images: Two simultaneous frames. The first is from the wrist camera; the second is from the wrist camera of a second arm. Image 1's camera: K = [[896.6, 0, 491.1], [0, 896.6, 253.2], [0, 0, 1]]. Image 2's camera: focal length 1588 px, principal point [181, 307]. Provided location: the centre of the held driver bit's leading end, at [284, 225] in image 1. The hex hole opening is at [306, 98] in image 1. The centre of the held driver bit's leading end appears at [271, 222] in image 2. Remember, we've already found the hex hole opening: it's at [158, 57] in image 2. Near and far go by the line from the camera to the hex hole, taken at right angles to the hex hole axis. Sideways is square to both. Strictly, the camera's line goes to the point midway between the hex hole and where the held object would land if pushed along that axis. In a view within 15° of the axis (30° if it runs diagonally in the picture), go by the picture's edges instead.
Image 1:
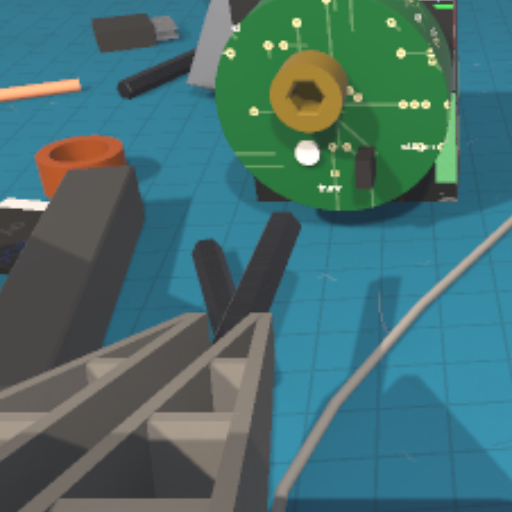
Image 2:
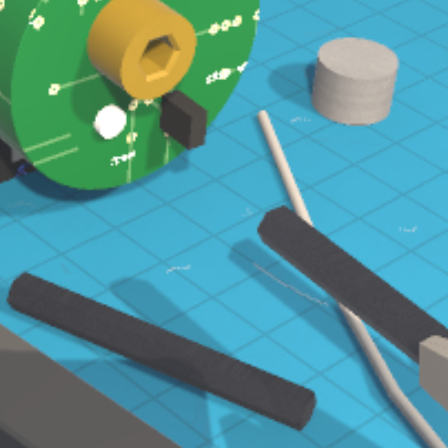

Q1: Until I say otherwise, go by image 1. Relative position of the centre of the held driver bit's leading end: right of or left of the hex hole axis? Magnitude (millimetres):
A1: 7 mm right
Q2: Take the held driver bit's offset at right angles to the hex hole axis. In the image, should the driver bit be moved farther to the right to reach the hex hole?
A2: No
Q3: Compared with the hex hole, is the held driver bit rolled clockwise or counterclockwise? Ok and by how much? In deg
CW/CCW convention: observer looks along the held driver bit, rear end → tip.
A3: 0°
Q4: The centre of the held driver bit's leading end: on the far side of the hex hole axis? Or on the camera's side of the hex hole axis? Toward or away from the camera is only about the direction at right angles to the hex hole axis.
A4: far side
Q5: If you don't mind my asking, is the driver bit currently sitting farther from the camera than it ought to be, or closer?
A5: farther
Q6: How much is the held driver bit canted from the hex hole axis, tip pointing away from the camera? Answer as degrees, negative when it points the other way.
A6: 0
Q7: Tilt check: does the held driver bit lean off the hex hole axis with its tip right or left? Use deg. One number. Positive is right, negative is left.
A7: 0
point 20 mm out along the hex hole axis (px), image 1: [287, 134]
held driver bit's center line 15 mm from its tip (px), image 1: [267, 265]
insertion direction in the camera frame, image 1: [0.00, -0.49, 0.87]
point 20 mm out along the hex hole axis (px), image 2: [237, 114]
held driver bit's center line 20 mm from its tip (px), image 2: [359, 289]
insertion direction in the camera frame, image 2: [-0.61, -0.53, 0.58]
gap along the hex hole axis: 31 mm
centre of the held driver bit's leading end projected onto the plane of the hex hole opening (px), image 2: [153, 130]
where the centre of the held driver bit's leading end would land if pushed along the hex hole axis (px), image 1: [312, 159]
